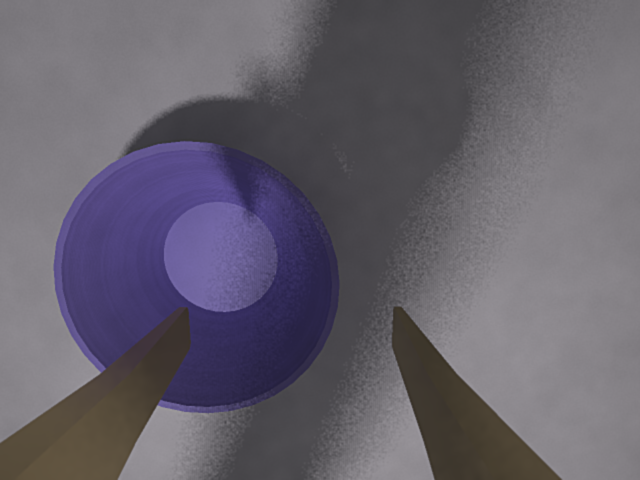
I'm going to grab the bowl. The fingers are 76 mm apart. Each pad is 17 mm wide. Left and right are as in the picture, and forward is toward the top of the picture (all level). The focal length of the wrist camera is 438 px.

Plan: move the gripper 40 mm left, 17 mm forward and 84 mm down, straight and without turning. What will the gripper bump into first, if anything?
The bowl

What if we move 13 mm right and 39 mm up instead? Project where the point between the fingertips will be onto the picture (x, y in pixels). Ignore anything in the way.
(329, 381)

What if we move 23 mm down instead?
(294, 303)

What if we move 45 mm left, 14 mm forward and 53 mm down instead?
(204, 254)

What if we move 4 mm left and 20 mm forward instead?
(278, 274)

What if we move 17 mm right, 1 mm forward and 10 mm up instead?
(338, 333)

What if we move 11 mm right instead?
(320, 326)

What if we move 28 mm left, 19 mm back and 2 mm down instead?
(220, 370)
